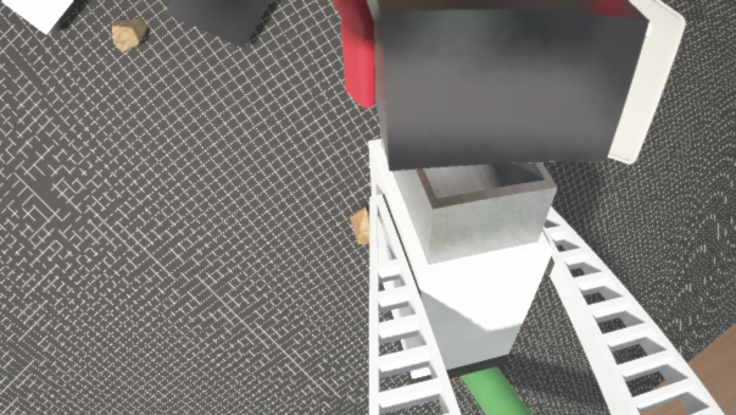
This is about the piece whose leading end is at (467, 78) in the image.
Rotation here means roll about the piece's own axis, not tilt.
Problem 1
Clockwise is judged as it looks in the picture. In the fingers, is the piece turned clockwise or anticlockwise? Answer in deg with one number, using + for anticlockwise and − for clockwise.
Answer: -30.1
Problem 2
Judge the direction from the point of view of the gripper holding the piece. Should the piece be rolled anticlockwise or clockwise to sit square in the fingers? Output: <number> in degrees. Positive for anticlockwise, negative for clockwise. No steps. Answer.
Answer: 30.1
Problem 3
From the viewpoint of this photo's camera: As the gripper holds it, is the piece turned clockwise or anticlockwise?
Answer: Clockwise
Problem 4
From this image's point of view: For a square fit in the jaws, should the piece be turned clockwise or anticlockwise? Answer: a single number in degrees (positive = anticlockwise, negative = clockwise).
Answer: 30.1
